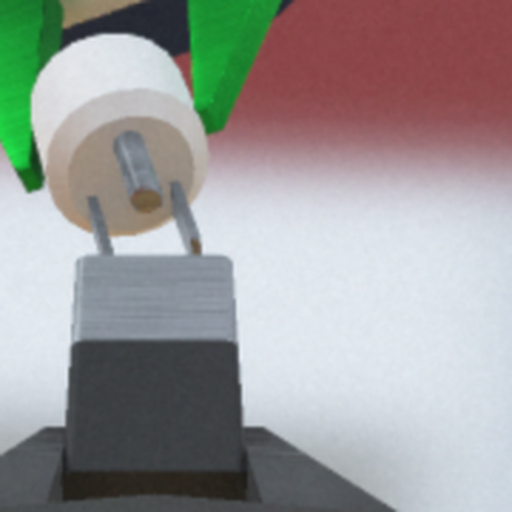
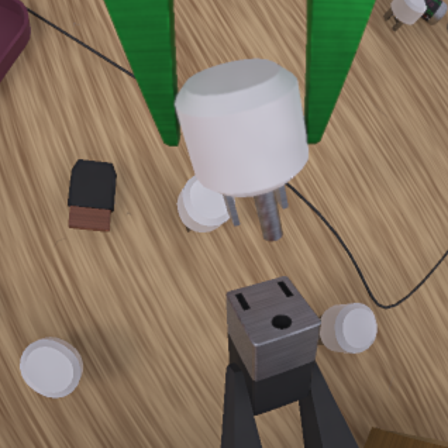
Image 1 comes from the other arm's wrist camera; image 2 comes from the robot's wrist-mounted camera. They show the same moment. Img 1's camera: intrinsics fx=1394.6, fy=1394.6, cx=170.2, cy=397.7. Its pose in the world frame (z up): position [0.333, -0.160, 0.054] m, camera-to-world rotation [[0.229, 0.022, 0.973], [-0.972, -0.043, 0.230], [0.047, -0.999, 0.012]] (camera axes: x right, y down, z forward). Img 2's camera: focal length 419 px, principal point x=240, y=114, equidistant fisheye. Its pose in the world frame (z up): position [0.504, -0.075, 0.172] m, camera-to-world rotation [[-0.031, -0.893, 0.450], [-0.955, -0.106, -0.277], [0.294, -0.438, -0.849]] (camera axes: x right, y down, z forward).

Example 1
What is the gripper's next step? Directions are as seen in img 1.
Tilt the held object's back end 12° to the right, pivoting on its tip. Twist it 5° anticlockwise, as seen from its back end. Move the held object 5 mm nearer to the camera. Then slide it straight in.
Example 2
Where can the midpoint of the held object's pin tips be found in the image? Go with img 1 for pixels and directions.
x=151, y=234
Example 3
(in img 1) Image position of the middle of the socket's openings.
x=154, y=320
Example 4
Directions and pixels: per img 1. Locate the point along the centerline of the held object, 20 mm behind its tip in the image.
x=125, y=158
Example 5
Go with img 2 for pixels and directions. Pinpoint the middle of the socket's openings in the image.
x=272, y=307
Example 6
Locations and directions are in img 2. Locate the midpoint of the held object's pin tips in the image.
x=264, y=222
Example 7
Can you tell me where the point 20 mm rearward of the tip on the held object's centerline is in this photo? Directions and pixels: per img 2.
x=248, y=151
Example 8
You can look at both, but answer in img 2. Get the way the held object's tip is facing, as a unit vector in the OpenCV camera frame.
[0.20, 0.90, 0.39]
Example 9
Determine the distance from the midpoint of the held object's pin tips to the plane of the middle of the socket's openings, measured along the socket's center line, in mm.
25
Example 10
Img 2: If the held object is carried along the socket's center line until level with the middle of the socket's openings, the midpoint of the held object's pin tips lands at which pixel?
x=263, y=295
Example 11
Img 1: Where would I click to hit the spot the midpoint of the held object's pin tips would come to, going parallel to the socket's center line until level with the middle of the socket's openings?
x=151, y=350
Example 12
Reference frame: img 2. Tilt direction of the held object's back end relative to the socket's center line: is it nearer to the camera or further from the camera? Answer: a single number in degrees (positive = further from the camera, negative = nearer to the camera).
-4
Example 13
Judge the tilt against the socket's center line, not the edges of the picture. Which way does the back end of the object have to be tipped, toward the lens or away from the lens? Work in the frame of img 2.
Away from the lens
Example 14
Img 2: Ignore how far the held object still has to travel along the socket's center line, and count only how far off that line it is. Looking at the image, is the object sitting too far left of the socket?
Yes
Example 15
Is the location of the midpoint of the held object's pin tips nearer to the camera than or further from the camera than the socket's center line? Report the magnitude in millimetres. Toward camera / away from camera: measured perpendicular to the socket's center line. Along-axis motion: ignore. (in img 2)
4 mm further
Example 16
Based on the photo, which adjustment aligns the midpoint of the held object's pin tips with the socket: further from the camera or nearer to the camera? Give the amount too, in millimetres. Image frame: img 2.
4 mm nearer
